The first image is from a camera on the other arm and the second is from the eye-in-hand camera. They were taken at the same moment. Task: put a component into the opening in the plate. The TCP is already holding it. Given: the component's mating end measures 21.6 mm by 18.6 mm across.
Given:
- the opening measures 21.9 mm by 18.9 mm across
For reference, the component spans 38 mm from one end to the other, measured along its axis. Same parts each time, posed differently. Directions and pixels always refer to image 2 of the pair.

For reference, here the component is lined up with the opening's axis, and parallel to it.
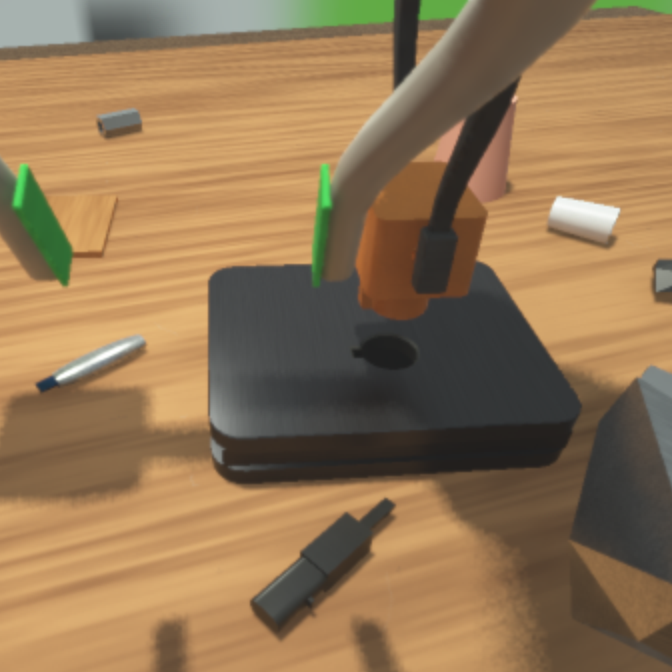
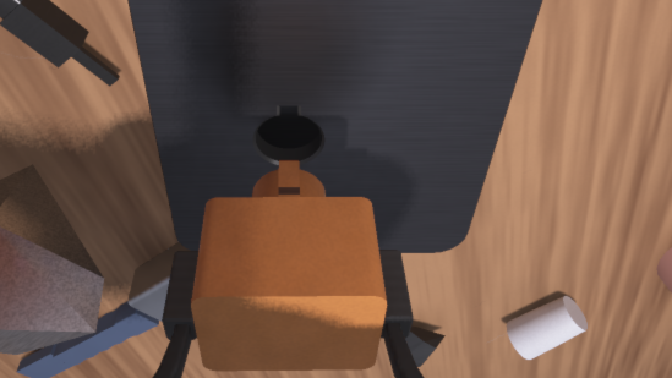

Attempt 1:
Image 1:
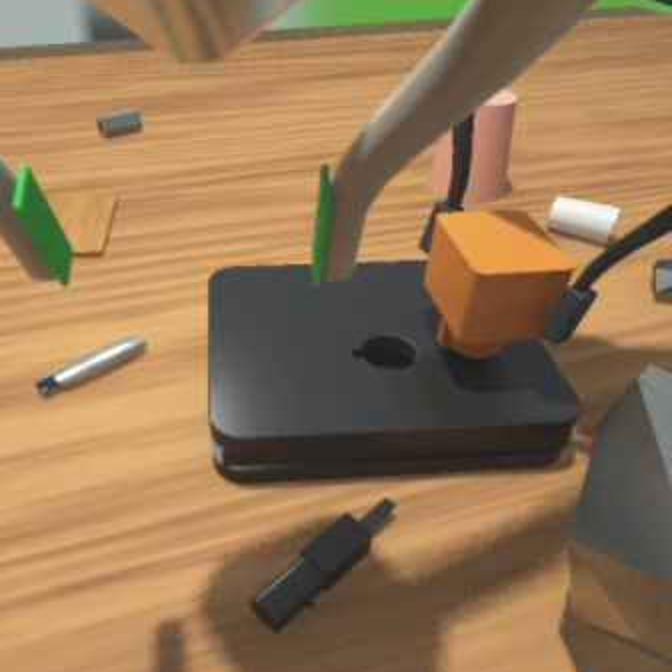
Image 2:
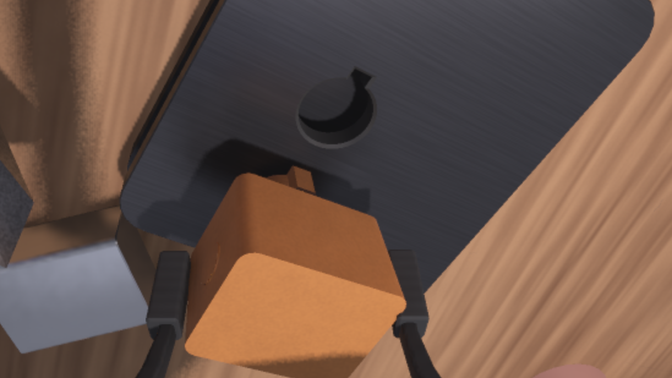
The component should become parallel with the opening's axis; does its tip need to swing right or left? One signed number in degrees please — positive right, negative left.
0
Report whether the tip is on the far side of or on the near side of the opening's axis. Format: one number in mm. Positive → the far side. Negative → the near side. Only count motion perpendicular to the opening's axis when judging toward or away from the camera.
20.7
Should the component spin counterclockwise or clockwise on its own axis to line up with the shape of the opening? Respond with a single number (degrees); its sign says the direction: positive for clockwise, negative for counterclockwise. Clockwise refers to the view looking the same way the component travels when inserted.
2
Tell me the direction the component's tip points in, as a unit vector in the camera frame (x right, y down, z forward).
[-0.12, -0.46, 0.88]

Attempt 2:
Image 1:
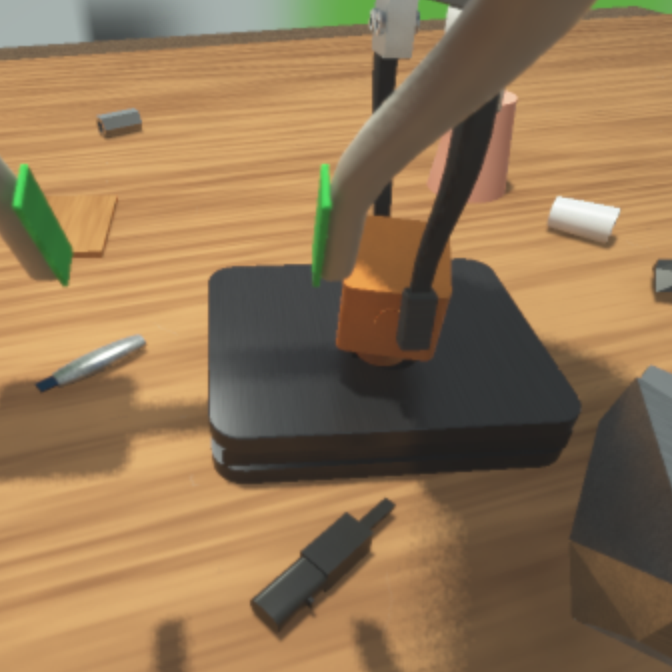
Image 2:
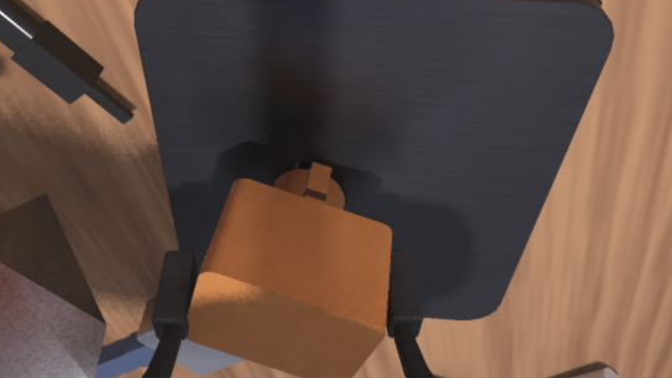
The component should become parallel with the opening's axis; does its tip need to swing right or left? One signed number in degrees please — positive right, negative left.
-6
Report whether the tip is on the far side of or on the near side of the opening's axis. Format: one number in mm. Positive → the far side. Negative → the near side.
-3.1
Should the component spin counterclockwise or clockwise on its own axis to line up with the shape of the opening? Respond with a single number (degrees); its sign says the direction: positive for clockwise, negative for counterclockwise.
-15
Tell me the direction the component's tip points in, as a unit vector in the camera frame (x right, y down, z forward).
[0.19, -0.60, 0.78]

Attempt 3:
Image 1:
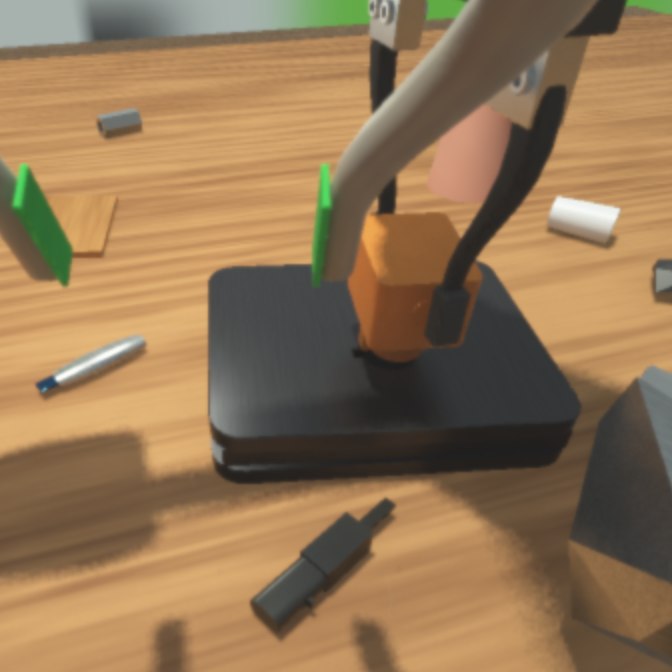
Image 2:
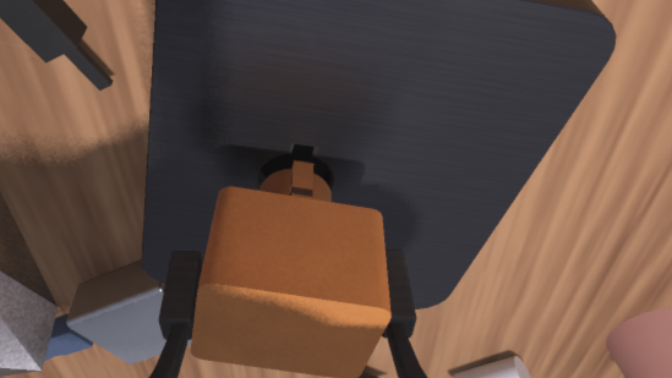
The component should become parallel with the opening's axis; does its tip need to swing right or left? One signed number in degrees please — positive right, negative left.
-4
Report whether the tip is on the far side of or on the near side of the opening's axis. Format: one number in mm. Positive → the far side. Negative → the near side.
2.0
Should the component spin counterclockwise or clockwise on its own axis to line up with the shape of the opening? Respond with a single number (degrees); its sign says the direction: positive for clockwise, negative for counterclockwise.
2
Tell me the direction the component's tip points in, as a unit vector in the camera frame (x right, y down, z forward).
[0.05, -0.60, 0.79]

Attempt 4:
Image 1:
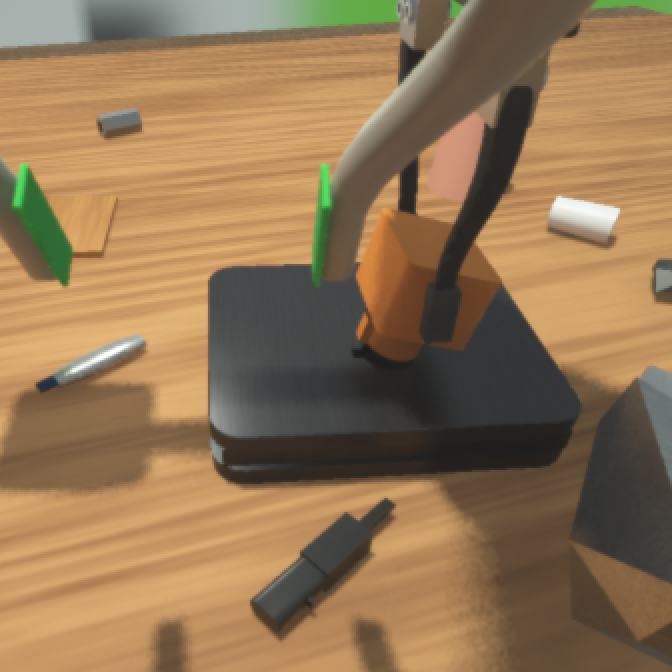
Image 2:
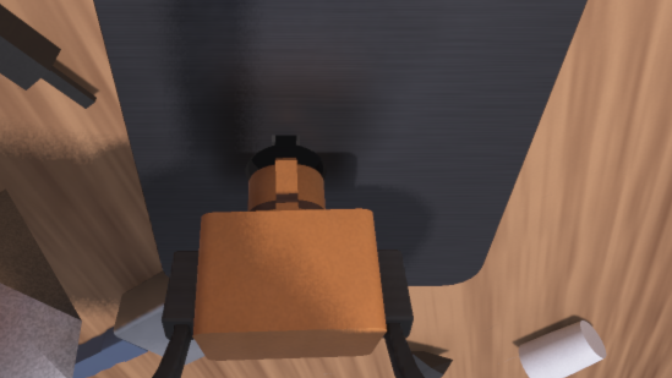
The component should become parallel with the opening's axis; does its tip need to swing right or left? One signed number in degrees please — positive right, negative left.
1
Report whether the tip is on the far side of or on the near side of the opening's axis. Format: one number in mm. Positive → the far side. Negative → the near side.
0.1
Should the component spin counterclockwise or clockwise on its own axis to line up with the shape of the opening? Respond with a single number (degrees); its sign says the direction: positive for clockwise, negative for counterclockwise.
0
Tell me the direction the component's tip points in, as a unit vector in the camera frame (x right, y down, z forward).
[-0.03, -0.81, 0.58]

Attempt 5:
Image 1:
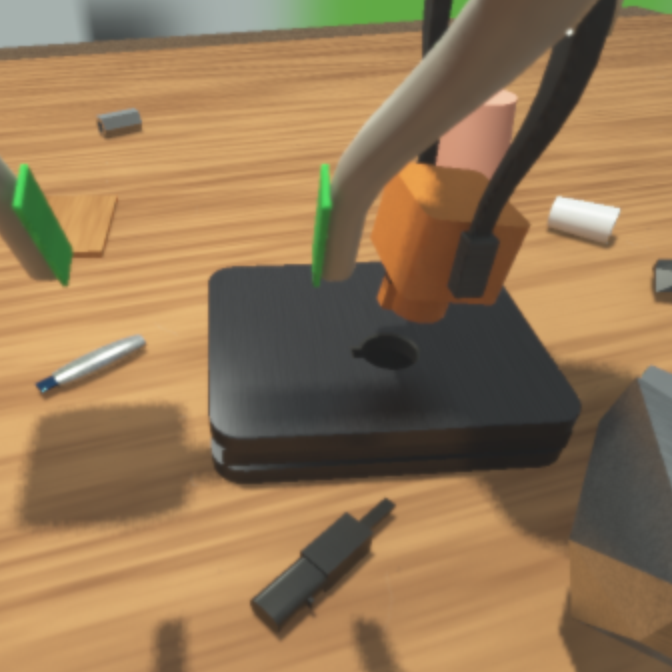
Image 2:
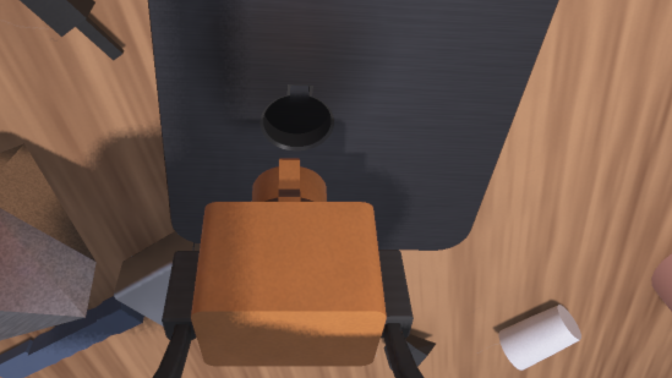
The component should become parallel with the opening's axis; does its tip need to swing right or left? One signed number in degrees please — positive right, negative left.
-1
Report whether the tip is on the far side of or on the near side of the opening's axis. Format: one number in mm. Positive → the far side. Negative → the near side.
5.2
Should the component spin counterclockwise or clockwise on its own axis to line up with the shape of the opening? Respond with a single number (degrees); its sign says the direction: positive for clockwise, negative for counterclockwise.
3
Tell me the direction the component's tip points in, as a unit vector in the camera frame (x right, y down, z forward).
[-0.01, -0.70, 0.71]
